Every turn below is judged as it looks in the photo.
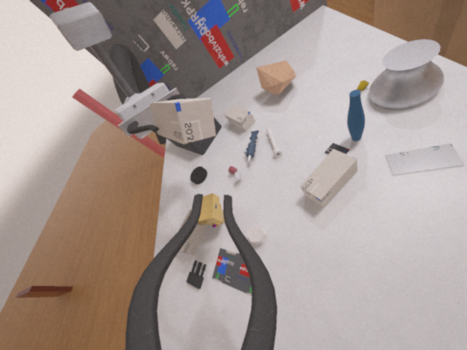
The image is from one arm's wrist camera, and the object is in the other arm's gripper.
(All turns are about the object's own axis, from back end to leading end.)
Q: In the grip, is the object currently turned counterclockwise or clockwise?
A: clockwise
